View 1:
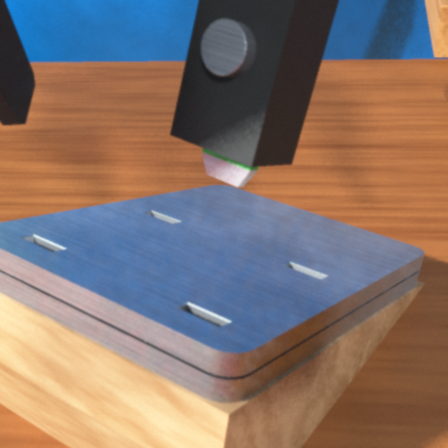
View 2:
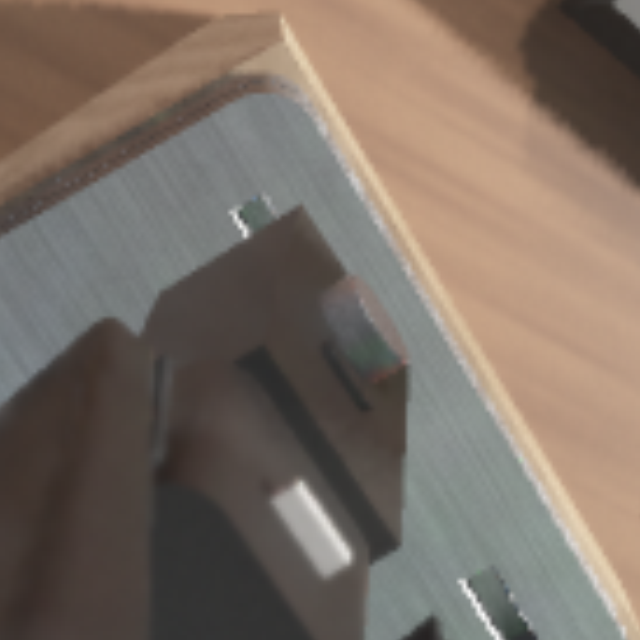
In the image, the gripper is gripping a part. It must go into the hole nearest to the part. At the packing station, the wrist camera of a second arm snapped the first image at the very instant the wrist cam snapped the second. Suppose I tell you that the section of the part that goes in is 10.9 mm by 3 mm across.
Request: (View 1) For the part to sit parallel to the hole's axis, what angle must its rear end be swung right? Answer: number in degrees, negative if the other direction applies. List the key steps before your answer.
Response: Tip at (224, 180)
30 mm back along its center line: (266, 15)
If it were straight, that would be at (248, 11)
The difference has a component of 18.6 px right
At about 5.79 px/mm, that's 18.6 / 5.79 = 3.2 mm
Its rear end leans asin(3.2 / 30) = 6° that way, so its tip points left
Answer: -6
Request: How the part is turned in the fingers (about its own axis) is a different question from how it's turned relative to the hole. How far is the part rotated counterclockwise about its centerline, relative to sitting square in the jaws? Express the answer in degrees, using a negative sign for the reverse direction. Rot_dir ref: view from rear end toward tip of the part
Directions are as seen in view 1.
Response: -9
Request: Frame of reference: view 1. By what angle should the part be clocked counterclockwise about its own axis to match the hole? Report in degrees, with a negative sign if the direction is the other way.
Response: -3
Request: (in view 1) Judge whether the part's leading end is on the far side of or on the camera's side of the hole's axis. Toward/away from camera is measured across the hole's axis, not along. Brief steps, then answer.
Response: View 1: tip at (224, 180), hole at (203, 314)
View 2: tip at (288, 312), hole at (275, 248)
Let g be the gap along the axis, d the offset away from view 1's camera, and s the offset to the right in view 1
s ≈ 0.6 mm
In view 1 it looks 25.8 mm out along the axis: 0.91 g + 0.42 d = 25.8
In view 2 it looks 6.0 mm out along the axis: 0.27 g + 0.83 d - 0.5 s = 6.0
Solving: g = 29.2 mm, d = -1.9 mm
Answer: camera's side
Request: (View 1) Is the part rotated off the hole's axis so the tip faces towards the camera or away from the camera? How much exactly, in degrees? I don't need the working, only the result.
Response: 1 degree towards
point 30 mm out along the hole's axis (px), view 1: (222, 174)
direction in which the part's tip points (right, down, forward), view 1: [-0.27, 0.90, 0.35]
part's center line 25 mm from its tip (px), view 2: (269, 391)
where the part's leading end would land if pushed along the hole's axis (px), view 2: (278, 229)
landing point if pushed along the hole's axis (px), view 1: (205, 318)
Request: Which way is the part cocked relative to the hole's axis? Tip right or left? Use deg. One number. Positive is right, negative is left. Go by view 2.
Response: 6
